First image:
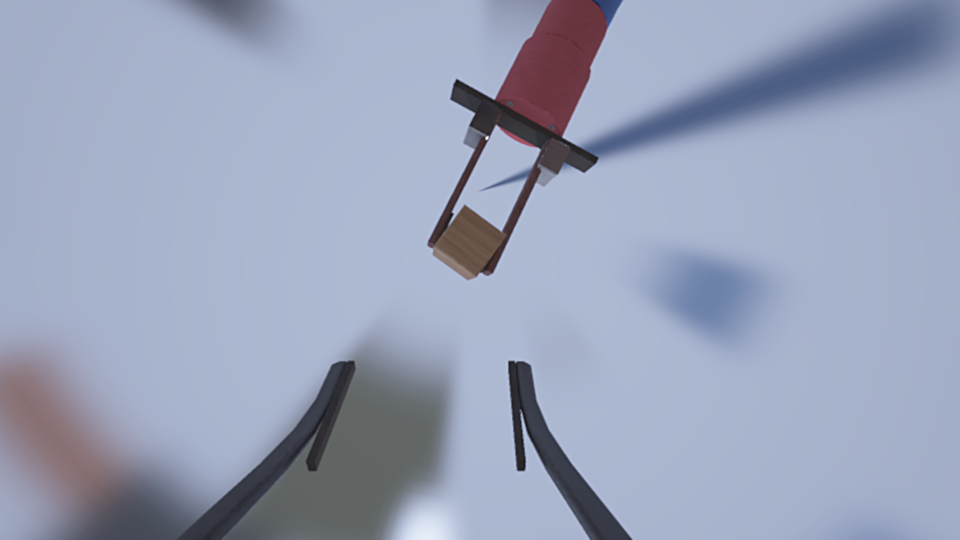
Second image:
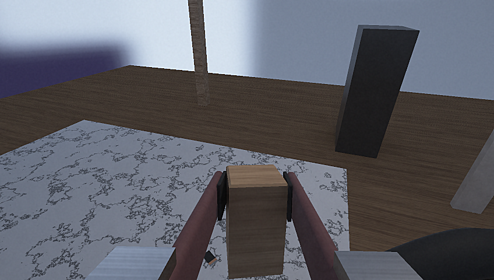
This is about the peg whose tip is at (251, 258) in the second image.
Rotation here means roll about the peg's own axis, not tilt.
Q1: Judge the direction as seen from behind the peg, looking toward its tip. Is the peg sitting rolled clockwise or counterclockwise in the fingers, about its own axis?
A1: Counterclockwise
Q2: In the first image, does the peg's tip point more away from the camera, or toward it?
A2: Toward
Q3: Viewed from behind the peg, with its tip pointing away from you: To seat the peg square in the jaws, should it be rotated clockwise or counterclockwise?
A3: Clockwise
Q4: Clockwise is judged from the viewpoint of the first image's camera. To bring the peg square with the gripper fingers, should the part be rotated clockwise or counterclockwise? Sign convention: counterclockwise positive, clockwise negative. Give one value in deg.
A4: 9
